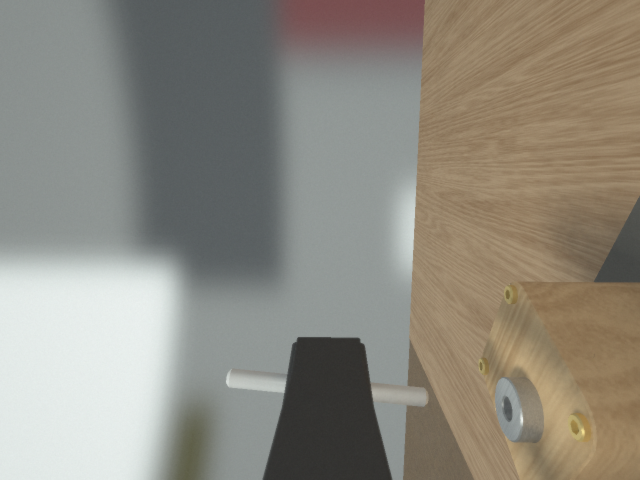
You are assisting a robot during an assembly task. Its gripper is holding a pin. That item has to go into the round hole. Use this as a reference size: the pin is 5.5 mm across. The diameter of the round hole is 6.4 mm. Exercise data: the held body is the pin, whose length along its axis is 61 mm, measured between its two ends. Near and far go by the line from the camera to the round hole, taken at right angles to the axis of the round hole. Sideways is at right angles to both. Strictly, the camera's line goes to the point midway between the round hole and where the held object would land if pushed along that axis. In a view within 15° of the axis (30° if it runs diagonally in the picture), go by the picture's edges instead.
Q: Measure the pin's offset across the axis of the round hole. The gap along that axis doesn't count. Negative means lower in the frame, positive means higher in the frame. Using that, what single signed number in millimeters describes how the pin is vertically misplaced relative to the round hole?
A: +2.7 mm
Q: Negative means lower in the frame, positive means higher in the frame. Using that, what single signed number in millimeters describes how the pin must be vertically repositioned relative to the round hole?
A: -2.7 mm
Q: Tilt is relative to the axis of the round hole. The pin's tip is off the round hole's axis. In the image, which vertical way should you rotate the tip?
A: Up
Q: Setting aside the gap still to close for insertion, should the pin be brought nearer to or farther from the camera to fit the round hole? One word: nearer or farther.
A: nearer
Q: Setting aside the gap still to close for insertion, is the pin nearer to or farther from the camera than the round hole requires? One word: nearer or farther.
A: farther
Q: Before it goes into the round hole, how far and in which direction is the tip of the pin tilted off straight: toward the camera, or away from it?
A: 3.7° away from the camera
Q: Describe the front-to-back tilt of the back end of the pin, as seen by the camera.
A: Leaning toward the camera
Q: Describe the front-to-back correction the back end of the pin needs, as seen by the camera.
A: Leaning away from the camera
